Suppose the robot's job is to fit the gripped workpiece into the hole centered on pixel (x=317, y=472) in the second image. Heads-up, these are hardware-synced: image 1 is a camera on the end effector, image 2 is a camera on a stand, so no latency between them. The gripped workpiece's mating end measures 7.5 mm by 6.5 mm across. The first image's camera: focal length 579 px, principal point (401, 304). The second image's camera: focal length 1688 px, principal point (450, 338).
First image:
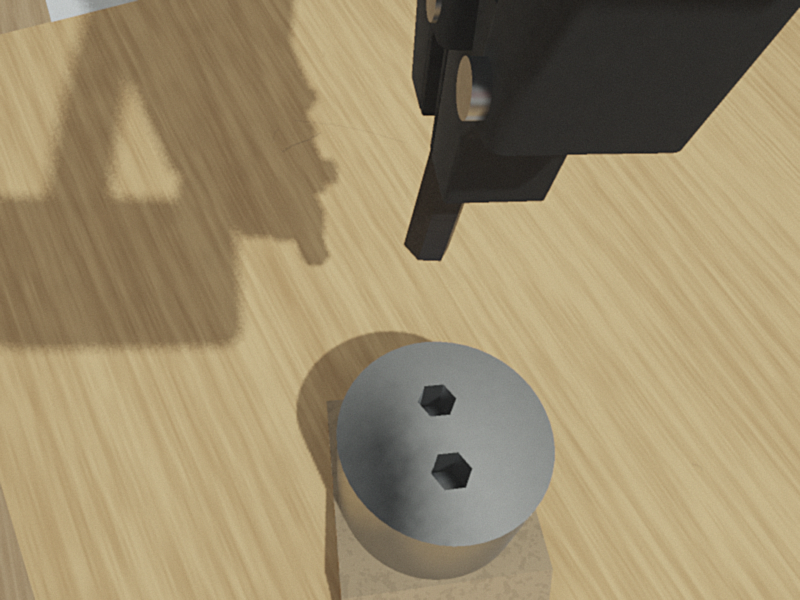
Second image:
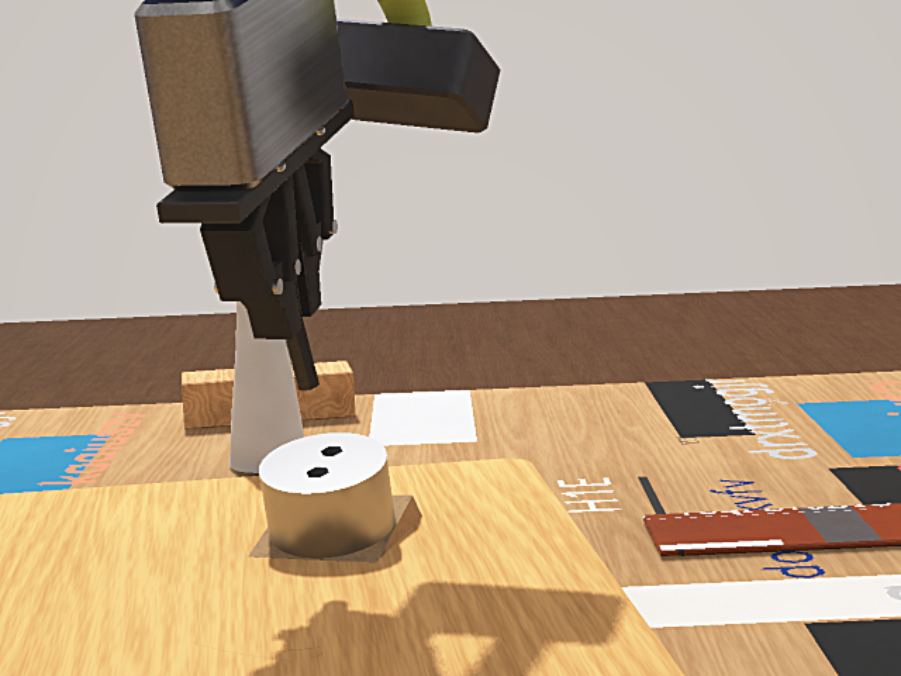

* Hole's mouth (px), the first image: (437, 400)
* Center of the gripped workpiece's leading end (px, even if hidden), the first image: (425, 247)
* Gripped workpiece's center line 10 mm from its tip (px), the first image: (440, 200)
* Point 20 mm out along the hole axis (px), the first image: (452, 343)
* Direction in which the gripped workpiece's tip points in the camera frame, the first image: [-0.19, 0.61, 0.77]
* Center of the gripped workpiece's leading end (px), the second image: (308, 386)
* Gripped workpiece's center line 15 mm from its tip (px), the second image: (297, 342)
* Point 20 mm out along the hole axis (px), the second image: (309, 416)
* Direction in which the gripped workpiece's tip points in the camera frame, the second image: [0.20, 0.91, 0.35]
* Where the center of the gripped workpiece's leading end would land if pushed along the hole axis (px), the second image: (323, 486)
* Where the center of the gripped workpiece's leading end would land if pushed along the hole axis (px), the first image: (406, 364)
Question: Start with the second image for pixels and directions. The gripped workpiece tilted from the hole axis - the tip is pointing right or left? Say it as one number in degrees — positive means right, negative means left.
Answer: 6
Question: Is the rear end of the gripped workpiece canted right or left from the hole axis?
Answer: Left
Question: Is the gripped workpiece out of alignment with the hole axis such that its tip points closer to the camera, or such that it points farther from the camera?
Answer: Closer
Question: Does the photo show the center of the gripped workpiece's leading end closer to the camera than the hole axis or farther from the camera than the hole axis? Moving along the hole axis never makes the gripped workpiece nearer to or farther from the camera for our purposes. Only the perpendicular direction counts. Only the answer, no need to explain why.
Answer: Closer
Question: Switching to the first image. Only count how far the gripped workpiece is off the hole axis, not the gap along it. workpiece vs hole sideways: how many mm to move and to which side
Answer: 7.7 mm, right
